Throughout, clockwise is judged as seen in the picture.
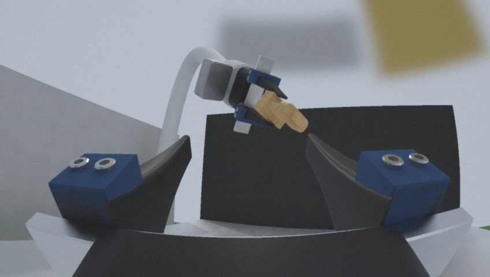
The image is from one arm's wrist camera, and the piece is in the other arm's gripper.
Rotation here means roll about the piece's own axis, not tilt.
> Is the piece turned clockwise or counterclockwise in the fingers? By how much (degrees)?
25 deg clockwise
